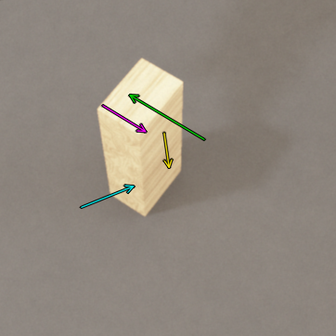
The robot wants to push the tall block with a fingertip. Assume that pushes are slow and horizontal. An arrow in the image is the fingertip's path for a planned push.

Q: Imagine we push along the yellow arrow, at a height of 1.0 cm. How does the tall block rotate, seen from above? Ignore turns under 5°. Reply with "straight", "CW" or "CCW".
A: CW
